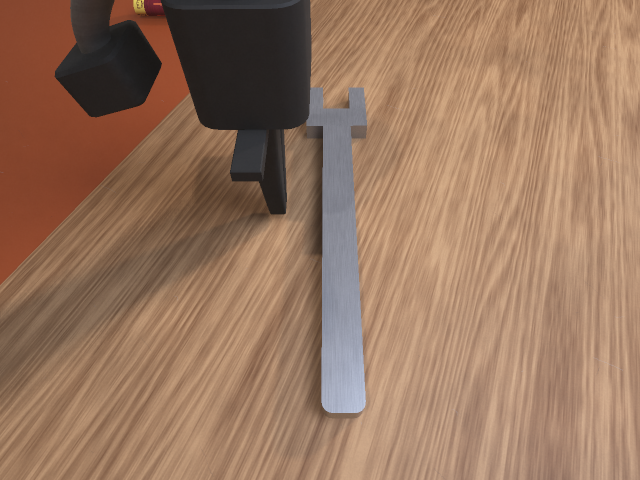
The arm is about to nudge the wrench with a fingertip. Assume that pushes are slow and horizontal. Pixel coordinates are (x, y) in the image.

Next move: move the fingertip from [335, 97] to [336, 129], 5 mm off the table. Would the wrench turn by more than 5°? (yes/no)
no
